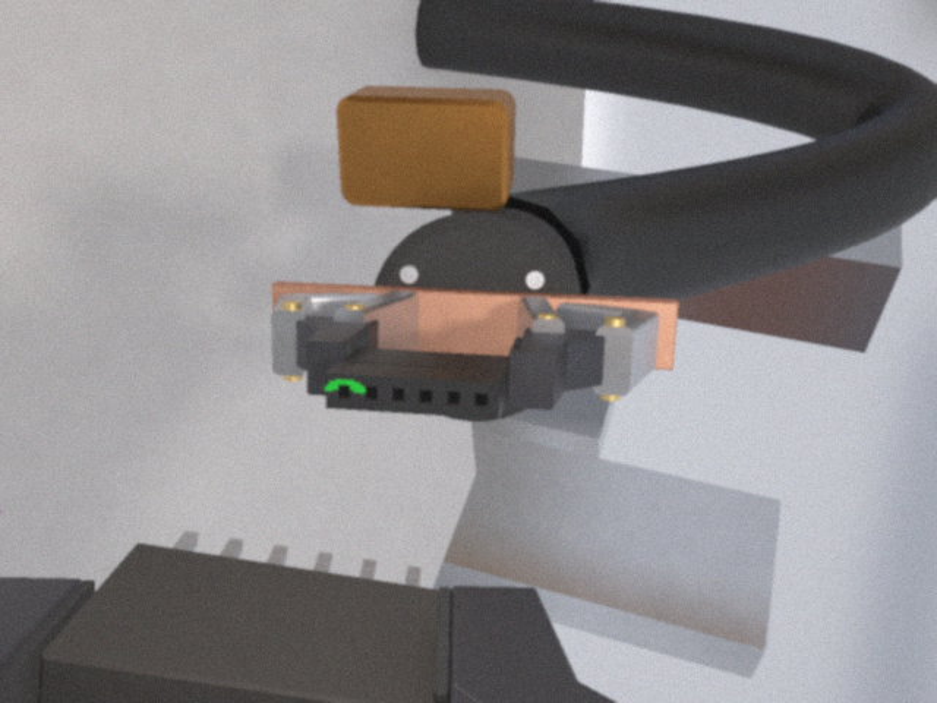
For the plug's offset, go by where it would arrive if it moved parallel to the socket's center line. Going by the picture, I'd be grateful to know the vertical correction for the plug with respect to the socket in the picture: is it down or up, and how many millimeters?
Up, 3 mm
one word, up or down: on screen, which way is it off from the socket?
down
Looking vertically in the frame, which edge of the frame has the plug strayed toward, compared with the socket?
The bottom edge
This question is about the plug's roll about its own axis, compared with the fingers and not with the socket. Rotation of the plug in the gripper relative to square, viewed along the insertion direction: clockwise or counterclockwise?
Clockwise
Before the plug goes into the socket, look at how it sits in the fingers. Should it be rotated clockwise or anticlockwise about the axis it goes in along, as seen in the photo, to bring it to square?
It should be rotated anticlockwise.
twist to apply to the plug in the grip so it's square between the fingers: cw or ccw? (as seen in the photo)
ccw
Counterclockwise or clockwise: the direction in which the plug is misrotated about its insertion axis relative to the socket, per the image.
clockwise
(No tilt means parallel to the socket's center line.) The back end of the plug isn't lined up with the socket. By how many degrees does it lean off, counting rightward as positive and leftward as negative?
+8.6°
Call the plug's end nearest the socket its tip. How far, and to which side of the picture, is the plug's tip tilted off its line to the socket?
8.6° to the left
